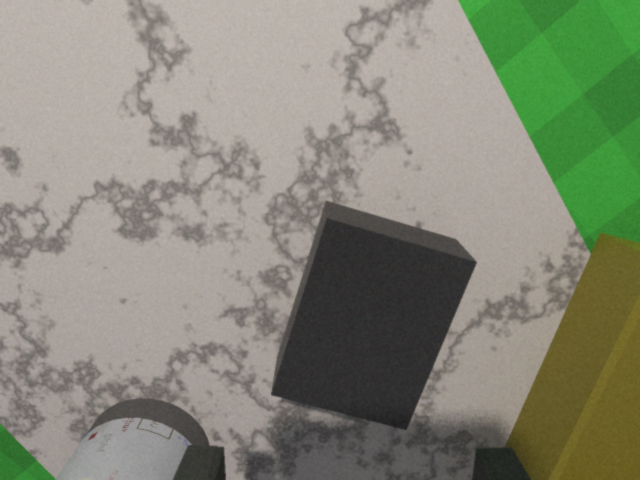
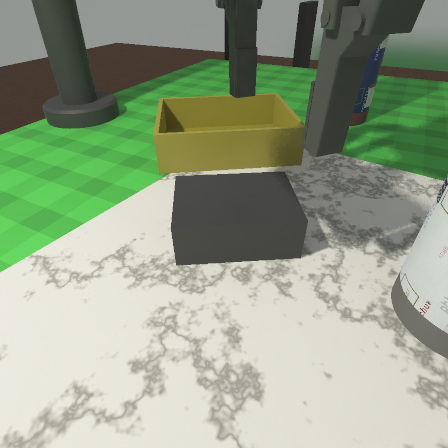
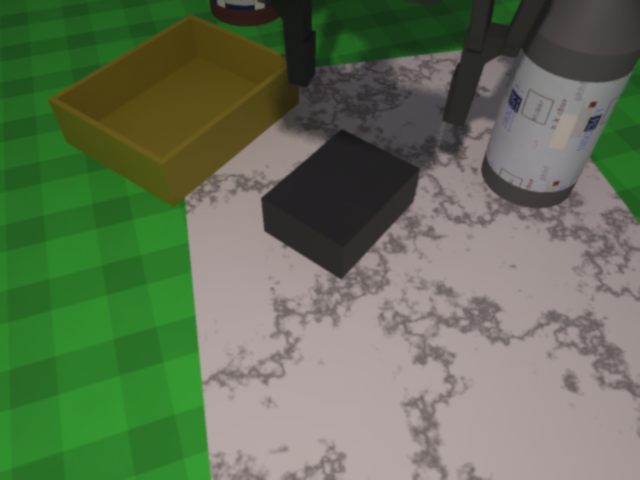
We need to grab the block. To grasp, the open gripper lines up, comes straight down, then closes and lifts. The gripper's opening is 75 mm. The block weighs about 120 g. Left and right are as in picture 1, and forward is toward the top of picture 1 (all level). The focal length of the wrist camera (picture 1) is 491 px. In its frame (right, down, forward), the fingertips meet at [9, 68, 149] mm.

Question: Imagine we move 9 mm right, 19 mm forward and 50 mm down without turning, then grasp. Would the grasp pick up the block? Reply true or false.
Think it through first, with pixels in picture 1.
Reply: Open fingertips: [268, 328] and [461, 330]
Their height above the table: 32 mm
Way in: clear.
Between the pads: nothing. They close 2 mm short of it.
Answer: false

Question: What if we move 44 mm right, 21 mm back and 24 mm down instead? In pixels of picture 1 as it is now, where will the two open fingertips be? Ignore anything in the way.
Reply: [362, 462] and [569, 463]

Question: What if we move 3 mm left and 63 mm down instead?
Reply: [244, 354] and [421, 356]

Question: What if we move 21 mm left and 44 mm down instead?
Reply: [191, 381] and [385, 382]
